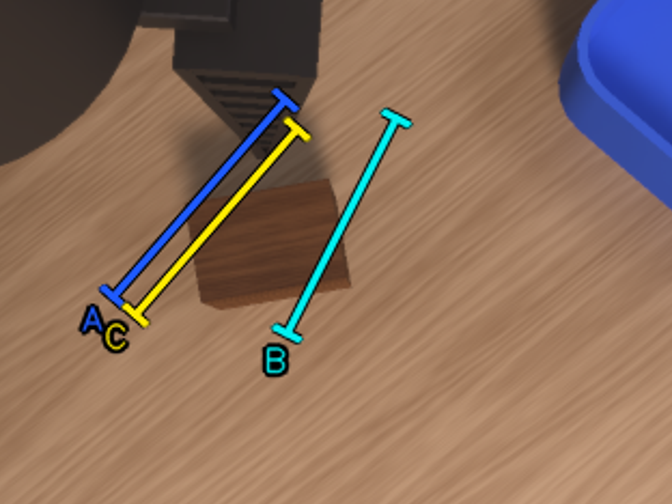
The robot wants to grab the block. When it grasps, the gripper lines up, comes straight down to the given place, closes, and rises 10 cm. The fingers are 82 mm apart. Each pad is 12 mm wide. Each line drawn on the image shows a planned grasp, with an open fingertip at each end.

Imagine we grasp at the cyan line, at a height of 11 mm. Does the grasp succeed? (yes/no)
no
